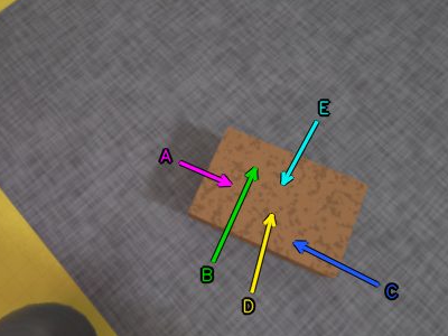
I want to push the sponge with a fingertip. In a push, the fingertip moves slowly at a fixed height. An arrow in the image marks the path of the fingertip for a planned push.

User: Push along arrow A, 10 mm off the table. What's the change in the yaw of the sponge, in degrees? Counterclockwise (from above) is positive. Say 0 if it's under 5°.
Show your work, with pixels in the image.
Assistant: The push goes from [180, 162] to [229, 184].
In the image, it goes mostly right.
The center of mass is at [274, 202].
The push's line passes through the center of mass.
Pushing right, through the center of mass, slides it with almost no turn.
Answer: 0
